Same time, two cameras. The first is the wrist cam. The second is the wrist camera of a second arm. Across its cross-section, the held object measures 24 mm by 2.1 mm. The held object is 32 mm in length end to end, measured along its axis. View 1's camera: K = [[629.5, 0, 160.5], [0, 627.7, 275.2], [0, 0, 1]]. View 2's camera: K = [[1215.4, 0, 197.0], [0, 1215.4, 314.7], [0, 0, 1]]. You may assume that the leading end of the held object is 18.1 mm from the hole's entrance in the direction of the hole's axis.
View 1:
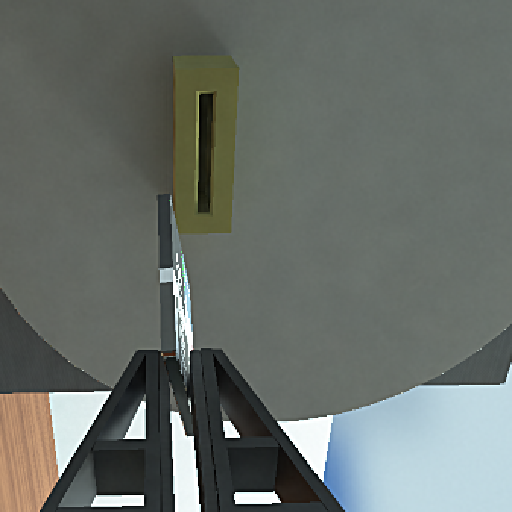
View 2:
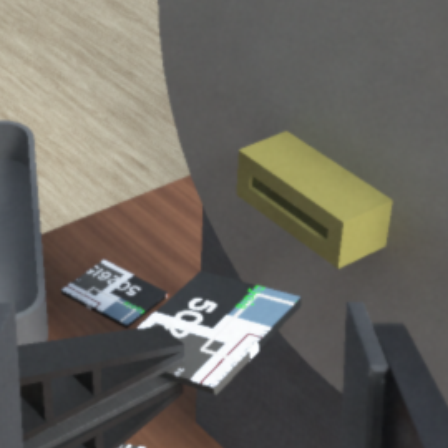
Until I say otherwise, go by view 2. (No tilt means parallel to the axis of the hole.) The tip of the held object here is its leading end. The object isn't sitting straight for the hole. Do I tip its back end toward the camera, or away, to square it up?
Away
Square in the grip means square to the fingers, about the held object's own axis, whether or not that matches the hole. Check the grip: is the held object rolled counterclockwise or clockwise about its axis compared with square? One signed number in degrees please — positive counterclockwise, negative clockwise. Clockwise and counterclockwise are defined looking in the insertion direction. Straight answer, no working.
9
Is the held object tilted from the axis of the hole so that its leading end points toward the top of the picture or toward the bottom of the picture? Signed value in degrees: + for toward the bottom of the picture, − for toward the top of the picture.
-13
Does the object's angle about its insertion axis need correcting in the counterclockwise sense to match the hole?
No.
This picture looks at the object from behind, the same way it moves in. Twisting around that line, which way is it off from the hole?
Counterclockwise.
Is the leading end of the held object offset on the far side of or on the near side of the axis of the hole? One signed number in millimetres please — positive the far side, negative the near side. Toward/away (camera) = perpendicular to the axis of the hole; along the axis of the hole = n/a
-3
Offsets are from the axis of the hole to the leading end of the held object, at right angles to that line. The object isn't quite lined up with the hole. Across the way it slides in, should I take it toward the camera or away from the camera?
away
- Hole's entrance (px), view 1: (205, 156)
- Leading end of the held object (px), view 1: (174, 243)
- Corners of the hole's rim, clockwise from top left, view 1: (199, 93), (213, 93), (209, 213), (197, 213)
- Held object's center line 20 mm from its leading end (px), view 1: (178, 332)
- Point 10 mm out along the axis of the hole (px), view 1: (209, 173)
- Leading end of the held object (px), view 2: (250, 287)
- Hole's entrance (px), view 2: (287, 207)
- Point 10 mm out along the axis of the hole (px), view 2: (250, 223)
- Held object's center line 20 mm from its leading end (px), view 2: (196, 339)
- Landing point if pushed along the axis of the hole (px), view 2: (316, 256)
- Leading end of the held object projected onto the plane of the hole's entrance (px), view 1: (171, 205)
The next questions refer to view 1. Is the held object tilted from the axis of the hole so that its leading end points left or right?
Right
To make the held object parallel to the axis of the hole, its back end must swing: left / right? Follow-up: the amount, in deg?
3° right
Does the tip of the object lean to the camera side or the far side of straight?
It leans to the camera side, by 19°.
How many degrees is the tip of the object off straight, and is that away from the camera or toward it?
19°, toward the camera
